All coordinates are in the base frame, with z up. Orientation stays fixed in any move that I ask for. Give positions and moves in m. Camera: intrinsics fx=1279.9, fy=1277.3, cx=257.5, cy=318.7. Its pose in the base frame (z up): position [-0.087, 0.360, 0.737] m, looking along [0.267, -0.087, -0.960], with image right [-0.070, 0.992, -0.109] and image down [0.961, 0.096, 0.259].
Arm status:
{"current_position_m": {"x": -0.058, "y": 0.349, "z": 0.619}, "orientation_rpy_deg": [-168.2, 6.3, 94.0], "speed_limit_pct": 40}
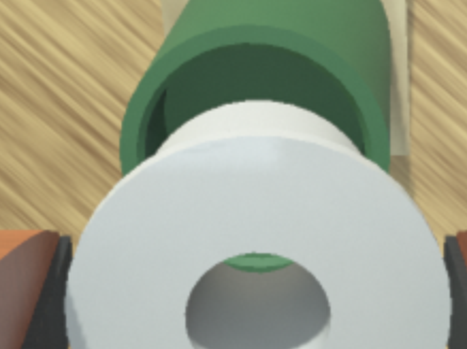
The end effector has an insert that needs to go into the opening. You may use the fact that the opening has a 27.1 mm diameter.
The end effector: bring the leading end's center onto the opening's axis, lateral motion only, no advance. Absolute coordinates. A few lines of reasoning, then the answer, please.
Now at {"x": -0.058, "y": 0.349, "z": 0.619}
Move by {"x": 0.000, "y": -0.002, "z": 0.000}
x: -0.058 + 0.000 = -0.058
y: 0.349 - 0.002 = 0.347
z: 0.619 + 0.000 = 0.619
Answer: {"x": -0.058, "y": 0.347, "z": 0.619}
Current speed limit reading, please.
40%
